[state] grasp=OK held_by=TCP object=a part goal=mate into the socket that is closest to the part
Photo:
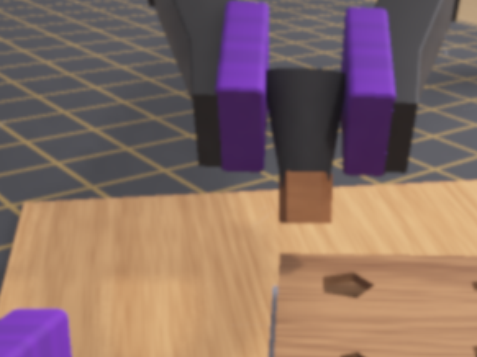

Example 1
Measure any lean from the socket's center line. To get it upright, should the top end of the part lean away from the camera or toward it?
toward
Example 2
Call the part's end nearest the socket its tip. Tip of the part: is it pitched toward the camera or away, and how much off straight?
Toward, 24°
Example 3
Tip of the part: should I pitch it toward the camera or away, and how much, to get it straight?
Away, 24°
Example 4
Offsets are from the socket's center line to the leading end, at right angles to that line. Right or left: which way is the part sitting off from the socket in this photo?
left
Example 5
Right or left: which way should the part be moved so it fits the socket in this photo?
right
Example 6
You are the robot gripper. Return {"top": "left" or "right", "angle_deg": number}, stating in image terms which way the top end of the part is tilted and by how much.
{"top": "left", "angle_deg": 2}
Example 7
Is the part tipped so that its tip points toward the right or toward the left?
Its tip points toward the right.
